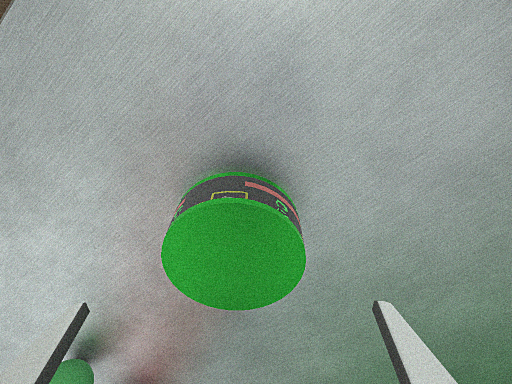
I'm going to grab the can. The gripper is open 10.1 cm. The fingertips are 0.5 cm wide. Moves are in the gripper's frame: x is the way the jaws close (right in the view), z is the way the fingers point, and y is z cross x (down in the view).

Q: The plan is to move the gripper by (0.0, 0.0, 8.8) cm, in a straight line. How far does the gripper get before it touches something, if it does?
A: All the way
